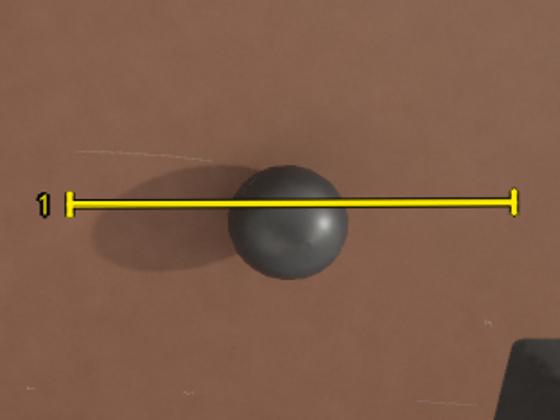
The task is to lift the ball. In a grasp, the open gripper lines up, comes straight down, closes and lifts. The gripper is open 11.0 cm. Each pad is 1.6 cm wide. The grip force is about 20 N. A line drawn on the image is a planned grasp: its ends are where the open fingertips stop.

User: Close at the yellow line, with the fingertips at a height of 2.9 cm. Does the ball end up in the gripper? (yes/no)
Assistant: no
